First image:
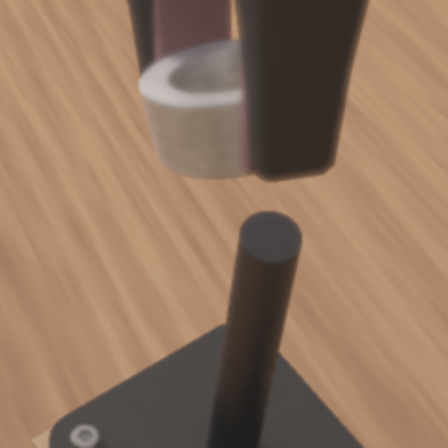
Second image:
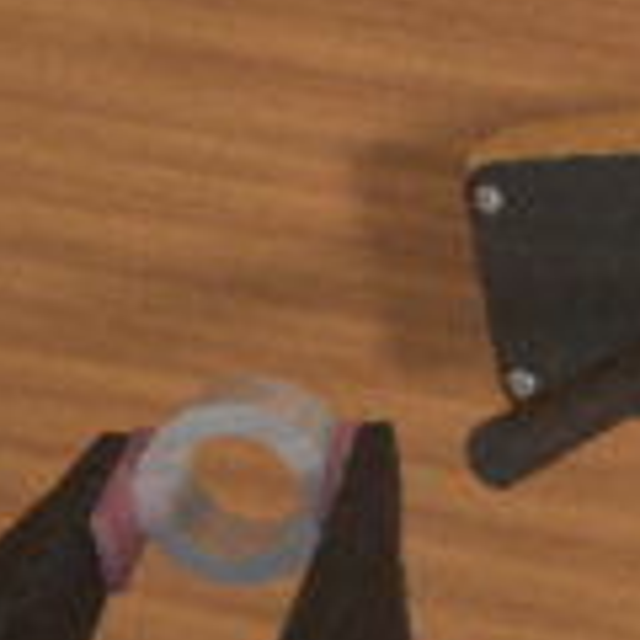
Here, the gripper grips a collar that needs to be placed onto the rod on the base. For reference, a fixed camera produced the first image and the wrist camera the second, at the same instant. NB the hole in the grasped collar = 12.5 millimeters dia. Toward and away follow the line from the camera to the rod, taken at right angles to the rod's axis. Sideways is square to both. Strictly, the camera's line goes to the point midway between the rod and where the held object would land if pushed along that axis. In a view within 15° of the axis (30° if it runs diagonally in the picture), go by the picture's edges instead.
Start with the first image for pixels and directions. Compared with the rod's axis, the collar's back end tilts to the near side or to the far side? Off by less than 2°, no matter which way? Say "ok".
Far side
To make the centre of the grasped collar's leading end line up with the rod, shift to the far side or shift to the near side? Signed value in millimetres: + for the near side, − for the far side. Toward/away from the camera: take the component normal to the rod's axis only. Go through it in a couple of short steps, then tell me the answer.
The first image: leading end at (241, 142), rod at (271, 236)
The second image: leading end at (257, 461), rod at (492, 456)
Let g be the gap along the axis, d the offset away from the first image's camera, and s the offset to the right in the first image
s ≈ -5.2 mm
In the first image it looks 9.6 mm out along the axis: 0.58 g + 0.81 d + 0.02 s = 9.6
In the second image it looks 20.4 mm out along the axis: 0.71 g - 0.24 d + 0.66 s = 20.4
Solving: g = 30.3 mm, d = -9.7 mm
Answer: -9.7
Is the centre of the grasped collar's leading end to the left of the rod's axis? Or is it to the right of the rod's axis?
Left
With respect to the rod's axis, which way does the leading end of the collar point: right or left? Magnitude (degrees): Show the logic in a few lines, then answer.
Leading end at (241, 142)
10 mm back along its center line: (222, 57)
If it were straight, that would be at (250, 84)
The difference has a component of 32.4 px left
At about 9.67 px/mm, that's 32.4 / 9.67 = 3.4 mm
Its back end leans asin(3.4 / 10) = 20° that way, so its leading end points right
Answer: 20° right
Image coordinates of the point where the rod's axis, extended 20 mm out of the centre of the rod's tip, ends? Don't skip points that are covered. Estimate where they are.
(288, 141)
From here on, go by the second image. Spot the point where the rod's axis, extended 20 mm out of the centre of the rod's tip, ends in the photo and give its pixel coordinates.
(370, 524)
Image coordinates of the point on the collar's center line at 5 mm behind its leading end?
(243, 481)
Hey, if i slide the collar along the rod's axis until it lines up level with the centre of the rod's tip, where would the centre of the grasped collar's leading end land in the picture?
(455, 367)
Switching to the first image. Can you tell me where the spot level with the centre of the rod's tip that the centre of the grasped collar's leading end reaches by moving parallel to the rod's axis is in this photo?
(220, 289)
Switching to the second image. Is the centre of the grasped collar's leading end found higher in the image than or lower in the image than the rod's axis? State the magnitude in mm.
10.9 mm higher
